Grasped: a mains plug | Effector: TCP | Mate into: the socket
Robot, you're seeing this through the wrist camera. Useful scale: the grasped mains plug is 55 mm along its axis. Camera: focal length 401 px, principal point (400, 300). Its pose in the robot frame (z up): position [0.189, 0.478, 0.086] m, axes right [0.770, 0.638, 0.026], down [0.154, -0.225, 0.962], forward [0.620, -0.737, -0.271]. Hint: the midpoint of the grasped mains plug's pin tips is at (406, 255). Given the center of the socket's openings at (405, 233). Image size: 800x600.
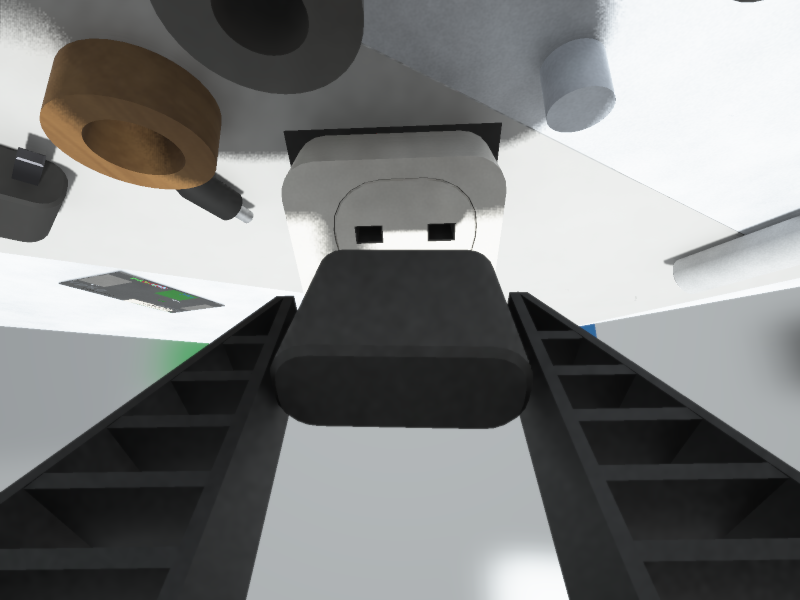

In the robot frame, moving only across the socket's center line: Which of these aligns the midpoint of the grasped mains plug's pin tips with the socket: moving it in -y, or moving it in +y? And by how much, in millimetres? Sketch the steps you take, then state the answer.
Move right ≈ -0.2 mm, along [0.75, 0.66, 0.00]
Move away from the camera ≈ -0.3 mm, along [0.54, -0.61, 0.58]
y: -0.2 × 0.66 + -0.3 × -0.61 = 0.1 mm
=> +y, 0.1 mm
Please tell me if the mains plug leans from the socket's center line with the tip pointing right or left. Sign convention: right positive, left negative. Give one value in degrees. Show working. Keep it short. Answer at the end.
Tip at (406, 255)
50 mm back along its center line: (400, 374)
If it were straight, that would be at (412, 401)
The difference has a component of 10.4 px left
At about 5.58 px/mm, that's 10.4 / 5.58 = 1.9 mm
Its back end leans asin(1.9 / 50) = 2° that way, so its tip points right
=> 2
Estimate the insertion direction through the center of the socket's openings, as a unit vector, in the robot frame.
[0.38, -0.44, -0.81]
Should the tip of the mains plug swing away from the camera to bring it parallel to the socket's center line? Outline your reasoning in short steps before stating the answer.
If it were straight, the mains plug would be seen about 32° from end-on
It's seen about 24° from end-on
Its back end leans 32 - 24 = 8° towards the camera, so its tip points away from the camera
=> no
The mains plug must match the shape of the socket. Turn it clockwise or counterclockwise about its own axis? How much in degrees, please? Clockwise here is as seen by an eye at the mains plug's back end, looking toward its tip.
counterclockwise, 1°
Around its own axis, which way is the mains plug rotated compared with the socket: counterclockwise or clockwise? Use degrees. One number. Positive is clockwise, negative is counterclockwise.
1
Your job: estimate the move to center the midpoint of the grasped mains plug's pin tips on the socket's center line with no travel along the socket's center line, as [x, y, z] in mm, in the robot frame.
[-0.3, 0.0, -0.2]
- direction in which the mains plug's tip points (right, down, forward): [0.04, -0.51, 0.86]
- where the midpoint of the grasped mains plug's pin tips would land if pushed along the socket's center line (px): (406, 234)
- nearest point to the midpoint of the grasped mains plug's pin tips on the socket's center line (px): (406, 254)
